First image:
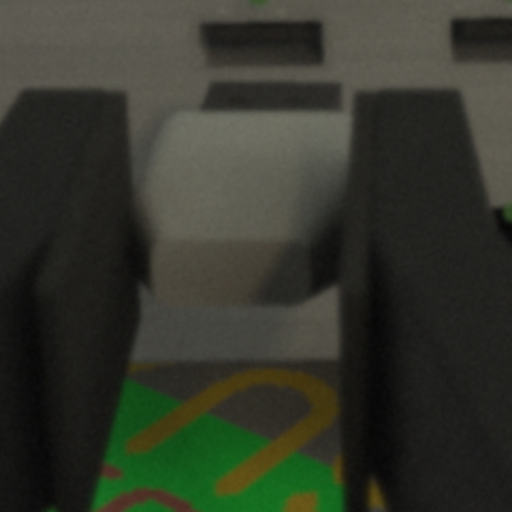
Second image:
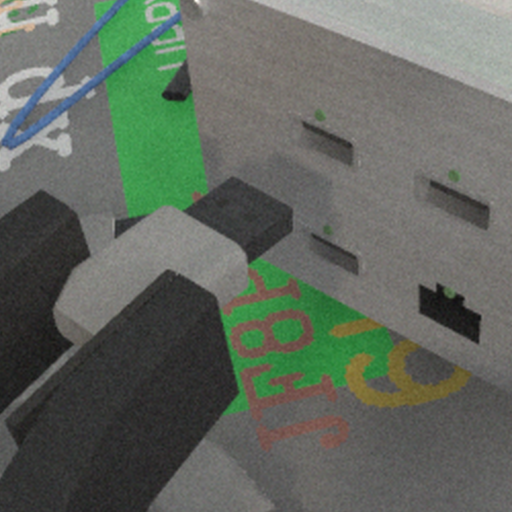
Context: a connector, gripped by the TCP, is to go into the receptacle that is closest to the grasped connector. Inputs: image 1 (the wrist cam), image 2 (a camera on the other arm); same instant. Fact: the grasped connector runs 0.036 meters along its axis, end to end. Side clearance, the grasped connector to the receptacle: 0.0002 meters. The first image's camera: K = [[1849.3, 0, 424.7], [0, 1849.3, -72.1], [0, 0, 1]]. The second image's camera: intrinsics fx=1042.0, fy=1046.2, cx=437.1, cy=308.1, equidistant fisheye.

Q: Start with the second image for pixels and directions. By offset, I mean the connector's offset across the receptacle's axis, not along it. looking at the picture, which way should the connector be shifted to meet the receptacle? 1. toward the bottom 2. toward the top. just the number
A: 2
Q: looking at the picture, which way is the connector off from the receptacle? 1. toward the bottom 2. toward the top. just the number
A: 1
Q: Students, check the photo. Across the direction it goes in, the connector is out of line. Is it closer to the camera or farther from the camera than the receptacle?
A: Closer
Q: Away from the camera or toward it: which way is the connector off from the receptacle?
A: toward
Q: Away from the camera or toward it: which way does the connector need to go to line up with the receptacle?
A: away
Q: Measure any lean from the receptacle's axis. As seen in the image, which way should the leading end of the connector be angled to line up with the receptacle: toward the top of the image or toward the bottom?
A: top
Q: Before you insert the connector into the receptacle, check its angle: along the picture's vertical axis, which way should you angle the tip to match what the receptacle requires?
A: Up
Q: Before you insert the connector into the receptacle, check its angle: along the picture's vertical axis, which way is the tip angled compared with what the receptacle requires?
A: Down
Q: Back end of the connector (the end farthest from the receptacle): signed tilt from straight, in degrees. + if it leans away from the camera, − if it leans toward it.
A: -3°
